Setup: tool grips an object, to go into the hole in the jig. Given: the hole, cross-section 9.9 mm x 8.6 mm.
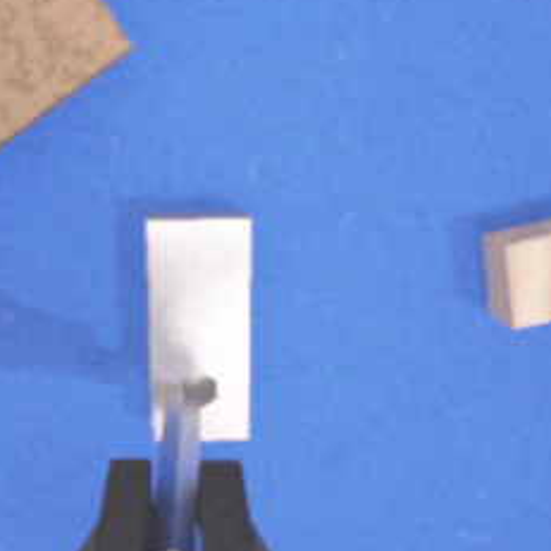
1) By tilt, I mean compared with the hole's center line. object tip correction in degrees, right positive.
-2

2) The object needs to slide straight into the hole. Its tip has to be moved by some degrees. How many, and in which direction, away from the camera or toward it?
5 degrees, away from the camera.

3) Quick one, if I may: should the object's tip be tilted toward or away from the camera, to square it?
Away

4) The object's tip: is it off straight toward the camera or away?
Toward, by 5°.

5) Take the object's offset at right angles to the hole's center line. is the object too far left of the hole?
yes

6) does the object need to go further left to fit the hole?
no

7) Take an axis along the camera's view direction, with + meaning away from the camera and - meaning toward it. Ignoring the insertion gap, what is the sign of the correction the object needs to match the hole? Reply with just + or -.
-

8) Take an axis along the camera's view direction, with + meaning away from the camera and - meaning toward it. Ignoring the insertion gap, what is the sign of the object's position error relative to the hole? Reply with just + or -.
+

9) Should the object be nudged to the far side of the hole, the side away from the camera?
No
